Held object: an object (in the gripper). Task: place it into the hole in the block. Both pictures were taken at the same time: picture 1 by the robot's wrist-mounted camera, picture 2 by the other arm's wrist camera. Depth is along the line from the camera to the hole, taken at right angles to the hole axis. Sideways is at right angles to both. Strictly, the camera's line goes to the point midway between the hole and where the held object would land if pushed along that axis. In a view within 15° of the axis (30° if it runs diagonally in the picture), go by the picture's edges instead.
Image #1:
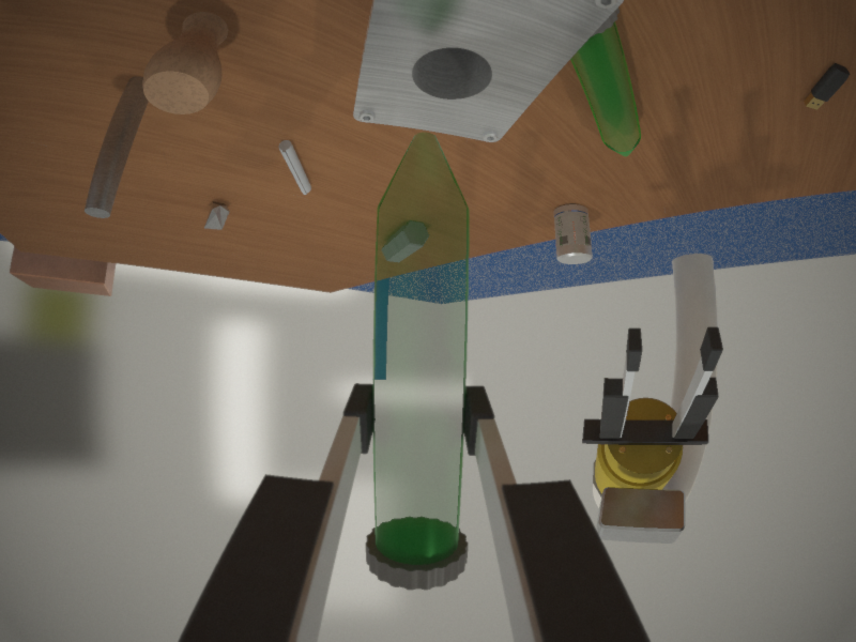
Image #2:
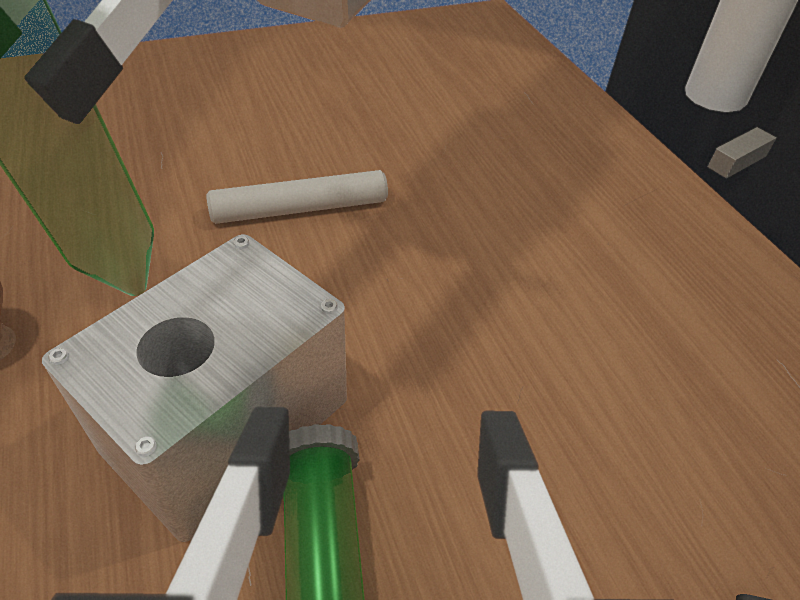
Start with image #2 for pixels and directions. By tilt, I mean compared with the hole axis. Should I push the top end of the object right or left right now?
Right

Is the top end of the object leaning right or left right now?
Left

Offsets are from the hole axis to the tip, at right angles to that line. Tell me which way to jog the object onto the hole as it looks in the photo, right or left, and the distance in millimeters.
Right, 5.6 millimeters

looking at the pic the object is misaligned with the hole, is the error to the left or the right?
to the left

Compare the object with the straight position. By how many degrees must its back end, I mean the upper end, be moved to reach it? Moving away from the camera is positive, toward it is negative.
+4°

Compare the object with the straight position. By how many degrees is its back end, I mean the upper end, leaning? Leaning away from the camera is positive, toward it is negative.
-4°

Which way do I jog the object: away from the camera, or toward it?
toward
